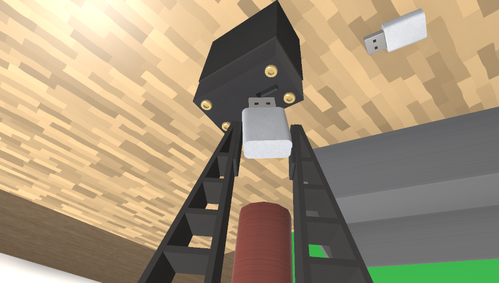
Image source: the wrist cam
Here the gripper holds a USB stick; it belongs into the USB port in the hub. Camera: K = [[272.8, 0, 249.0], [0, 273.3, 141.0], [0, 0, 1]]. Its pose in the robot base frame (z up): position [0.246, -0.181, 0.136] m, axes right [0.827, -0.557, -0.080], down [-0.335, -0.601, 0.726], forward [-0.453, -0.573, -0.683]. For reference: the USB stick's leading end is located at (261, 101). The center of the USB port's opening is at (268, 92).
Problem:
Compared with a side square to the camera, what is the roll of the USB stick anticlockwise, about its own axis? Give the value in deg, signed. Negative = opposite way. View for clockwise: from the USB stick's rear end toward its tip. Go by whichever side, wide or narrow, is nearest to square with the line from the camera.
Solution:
-8.1
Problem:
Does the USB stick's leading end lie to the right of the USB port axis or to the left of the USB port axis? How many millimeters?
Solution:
left, 3 mm
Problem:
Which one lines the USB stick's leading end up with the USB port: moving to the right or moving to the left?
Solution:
right
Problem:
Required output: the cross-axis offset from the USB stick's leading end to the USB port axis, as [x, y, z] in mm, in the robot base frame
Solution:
[0.3, -4.8, 0.0]
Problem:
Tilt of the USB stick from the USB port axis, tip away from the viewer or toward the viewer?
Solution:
away
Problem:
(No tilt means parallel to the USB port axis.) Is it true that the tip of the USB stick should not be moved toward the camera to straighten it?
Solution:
No
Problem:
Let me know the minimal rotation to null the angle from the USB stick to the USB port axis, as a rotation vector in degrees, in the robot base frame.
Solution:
[2, -10, 0]
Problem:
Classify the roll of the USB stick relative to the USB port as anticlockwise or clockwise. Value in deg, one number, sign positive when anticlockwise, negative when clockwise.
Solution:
-33.7
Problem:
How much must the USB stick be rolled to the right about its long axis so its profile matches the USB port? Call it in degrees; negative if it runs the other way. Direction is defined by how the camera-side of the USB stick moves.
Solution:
-33.7
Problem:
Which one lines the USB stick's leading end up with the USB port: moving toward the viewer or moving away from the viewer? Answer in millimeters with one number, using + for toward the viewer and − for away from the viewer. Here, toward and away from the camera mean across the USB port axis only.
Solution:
-4
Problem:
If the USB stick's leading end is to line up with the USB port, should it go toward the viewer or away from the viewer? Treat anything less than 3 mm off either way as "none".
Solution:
away
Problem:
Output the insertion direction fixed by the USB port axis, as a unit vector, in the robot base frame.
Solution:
[0.00, 0.00, -1.00]
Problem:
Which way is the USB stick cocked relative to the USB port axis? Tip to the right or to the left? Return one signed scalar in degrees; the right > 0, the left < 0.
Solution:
-6.6
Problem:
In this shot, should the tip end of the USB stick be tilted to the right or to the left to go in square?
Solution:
It should be tilted to the right.
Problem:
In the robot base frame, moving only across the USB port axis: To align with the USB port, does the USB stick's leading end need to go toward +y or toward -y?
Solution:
-y
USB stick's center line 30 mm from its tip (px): (266, 141)
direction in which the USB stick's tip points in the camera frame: [-0.04, -0.63, 0.77]
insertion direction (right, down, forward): [0.08, -0.73, 0.68]
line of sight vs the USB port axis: 36.5°
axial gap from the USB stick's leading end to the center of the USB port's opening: 12 mm
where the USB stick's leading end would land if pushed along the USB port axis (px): (262, 86)
